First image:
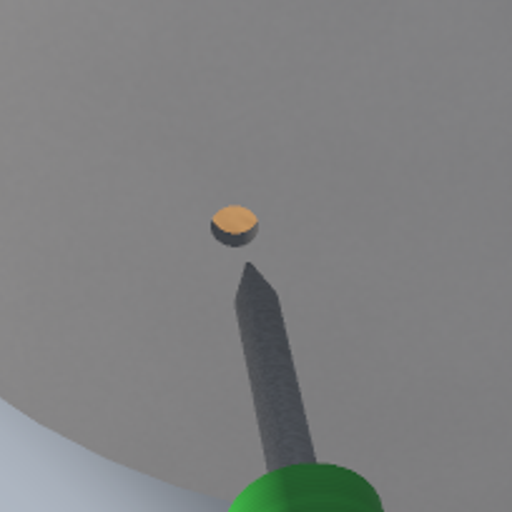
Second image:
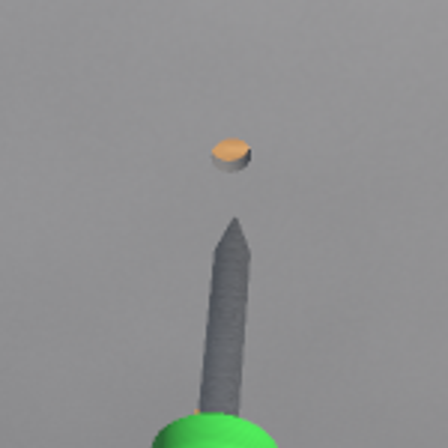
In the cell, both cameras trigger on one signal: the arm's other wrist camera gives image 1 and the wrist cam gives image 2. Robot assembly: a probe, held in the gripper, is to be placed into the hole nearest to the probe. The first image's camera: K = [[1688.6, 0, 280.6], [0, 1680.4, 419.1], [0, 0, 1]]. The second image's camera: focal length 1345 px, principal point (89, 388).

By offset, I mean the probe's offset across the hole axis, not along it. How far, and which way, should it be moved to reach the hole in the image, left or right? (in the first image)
1 mm left
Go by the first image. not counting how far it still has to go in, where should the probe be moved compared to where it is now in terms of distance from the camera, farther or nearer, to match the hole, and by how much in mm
farther, 2 mm
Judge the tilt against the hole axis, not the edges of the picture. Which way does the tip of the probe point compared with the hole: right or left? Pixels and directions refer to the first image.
Left
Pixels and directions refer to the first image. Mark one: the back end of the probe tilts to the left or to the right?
right
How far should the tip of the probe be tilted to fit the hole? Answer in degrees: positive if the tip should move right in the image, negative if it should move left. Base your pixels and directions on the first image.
+7°
